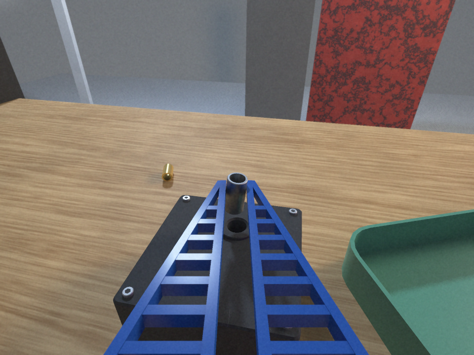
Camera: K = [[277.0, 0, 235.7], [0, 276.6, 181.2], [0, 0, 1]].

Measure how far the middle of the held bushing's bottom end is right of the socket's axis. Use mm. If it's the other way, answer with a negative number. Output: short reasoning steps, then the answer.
Tip at (233, 208), socket at (236, 224)
Gap along the axis ≈ 9.7 mm
Pushed straight in, it lands at (233, 221)
Its miss has a component of 2.9 px left
Scale that way ≈ 1.8 px/mm
Offset = 2.9 / 1.8 = 1.6 mm
Final answer: -1.6
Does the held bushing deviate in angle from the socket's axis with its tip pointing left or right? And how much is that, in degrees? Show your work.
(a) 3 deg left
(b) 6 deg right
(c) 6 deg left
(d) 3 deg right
Tip at (233, 208)
20 mm back along its center line: (237, 178)
If it were straight, that would be at (233, 176)
The difference has a component of 3.9 px right
At about 2.0 px/mm, that's 3.9 / 2.0 = 2.0 mm
Its top leans asin(2.0 / 20) = 6° that way, so its tip points left
Final answer: c
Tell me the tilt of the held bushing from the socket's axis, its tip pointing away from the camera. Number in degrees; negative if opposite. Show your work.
If it were straight, the held bushing would be seen about 53° from end-on
It's seen about 48° from end-on
Its top leans 53 - 48 = 5° closer to the camera, so its tip points farther from the camera
Final answer: +5
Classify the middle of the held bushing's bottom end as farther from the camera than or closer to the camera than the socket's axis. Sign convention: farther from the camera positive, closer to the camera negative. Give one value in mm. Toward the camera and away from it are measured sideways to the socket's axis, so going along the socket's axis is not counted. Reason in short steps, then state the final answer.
Tip at (233, 208), socket at (236, 224)
Gap along the axis ≈ 9.7 mm
Pushed straight in, it lands at (233, 221)
Its miss has a component of 2.9 px farther from the camera
Scale that way ≈ 1.18 px/mm
Offset = 2.9 / 1.18 = 2.5 mm
Final answer: +2.5
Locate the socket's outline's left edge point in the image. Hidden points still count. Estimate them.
(227, 224)
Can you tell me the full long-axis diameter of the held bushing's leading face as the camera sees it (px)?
19 px
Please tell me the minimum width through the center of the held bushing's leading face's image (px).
13 px
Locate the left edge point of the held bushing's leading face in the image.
(224, 207)
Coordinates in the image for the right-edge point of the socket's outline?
(246, 224)
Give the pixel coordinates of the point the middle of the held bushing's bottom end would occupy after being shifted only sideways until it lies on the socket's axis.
(236, 210)
